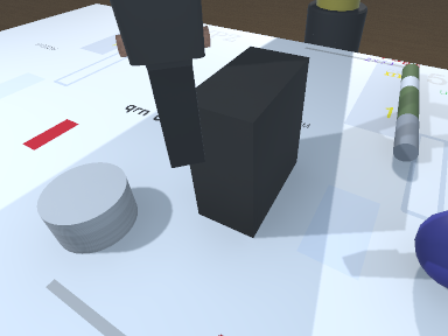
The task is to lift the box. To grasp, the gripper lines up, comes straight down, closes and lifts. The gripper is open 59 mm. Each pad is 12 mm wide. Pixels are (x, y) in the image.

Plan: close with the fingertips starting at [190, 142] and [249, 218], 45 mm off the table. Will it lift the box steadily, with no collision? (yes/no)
no
